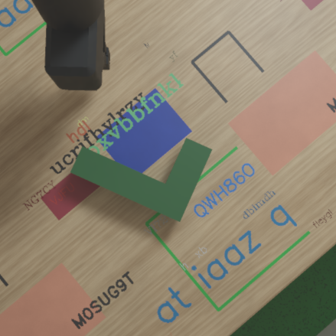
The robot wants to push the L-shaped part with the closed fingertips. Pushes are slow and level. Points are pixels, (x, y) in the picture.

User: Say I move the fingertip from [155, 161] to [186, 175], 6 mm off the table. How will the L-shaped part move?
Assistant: It slides, and turns clockwise by about 15° (seen from above).
